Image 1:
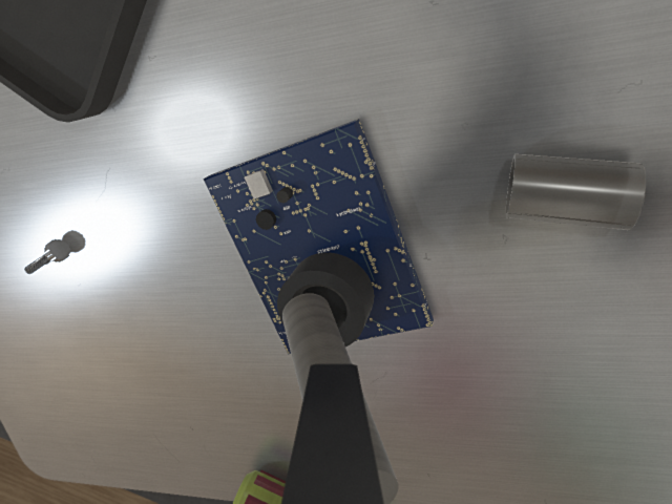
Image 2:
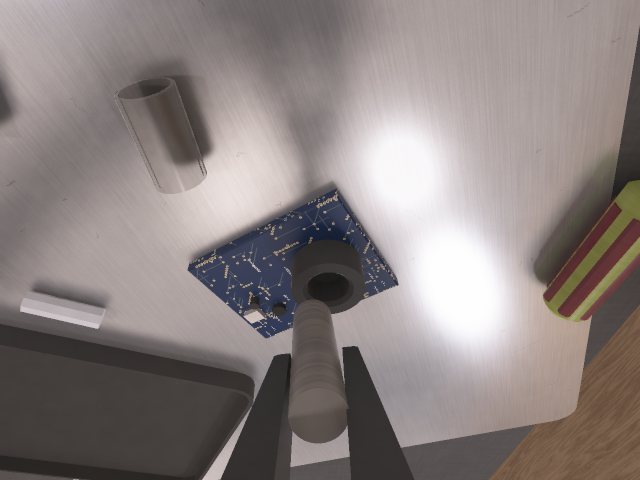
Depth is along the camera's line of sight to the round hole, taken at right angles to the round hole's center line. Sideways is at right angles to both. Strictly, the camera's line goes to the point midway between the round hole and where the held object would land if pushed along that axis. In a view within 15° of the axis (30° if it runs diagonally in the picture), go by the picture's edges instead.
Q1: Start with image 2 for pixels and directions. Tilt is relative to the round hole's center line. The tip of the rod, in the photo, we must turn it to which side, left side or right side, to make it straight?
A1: right

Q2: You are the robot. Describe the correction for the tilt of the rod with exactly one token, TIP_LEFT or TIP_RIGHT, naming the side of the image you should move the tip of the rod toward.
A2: TIP_RIGHT

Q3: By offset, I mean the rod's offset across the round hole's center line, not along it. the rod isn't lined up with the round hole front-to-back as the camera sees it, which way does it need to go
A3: forward, toward the camera

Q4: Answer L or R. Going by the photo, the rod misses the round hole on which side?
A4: L

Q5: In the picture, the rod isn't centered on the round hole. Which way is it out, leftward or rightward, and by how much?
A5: Leftward, 6.8 mm

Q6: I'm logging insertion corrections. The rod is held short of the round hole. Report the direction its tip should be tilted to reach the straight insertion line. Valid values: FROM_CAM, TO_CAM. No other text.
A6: TO_CAM
